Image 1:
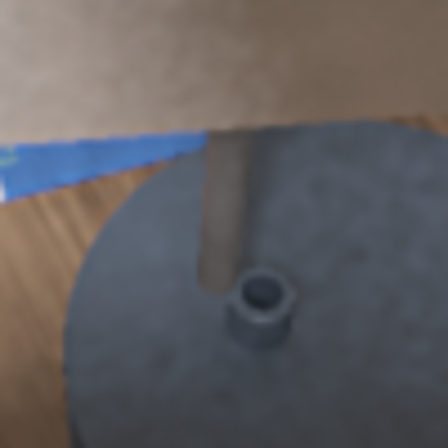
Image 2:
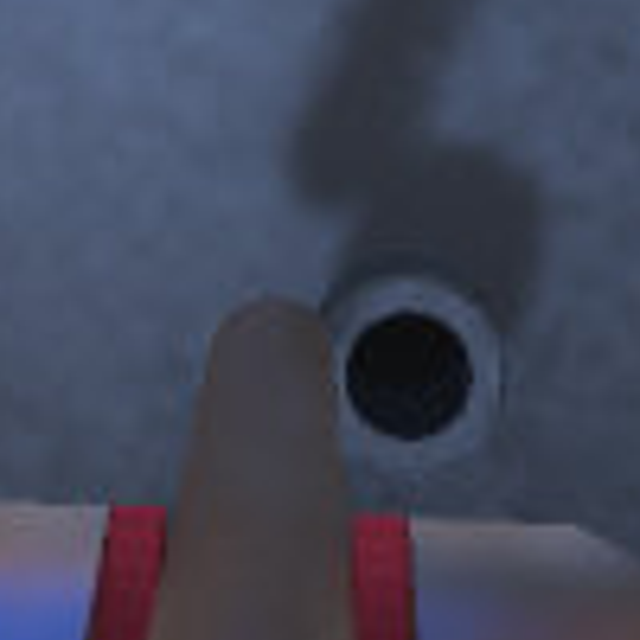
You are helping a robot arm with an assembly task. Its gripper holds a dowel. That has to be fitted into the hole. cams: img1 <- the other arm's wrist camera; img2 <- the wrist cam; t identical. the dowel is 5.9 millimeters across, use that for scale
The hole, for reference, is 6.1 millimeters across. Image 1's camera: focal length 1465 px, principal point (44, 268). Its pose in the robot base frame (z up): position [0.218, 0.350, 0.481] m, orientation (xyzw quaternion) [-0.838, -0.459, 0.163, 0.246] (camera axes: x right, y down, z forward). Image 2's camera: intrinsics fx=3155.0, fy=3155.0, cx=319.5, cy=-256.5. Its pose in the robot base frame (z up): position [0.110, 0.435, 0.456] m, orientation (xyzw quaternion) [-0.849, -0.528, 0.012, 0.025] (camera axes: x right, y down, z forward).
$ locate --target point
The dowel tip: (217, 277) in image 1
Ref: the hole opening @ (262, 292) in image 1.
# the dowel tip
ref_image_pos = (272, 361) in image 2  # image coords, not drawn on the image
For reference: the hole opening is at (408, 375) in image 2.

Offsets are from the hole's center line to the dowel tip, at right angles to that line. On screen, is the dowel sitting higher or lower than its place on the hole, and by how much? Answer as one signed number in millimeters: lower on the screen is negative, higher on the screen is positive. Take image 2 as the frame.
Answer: +1.2 mm

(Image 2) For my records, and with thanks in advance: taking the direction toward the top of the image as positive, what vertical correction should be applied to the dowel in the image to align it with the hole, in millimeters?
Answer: -1.2 mm
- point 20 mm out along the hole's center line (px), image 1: (273, 210)
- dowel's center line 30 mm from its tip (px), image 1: (229, 144)
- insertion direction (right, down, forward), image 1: [0.05, 0.56, 0.83]
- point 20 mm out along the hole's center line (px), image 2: (424, 445)
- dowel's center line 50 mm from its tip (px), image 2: (256, 588)
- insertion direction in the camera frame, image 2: [-0.01, 0.06, 1.00]
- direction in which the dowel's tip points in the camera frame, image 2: [-0.01, 0.06, 1.00]
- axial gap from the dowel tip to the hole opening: 3.4 mm
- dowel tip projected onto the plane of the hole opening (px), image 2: (272, 350)
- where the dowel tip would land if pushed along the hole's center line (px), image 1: (216, 290)
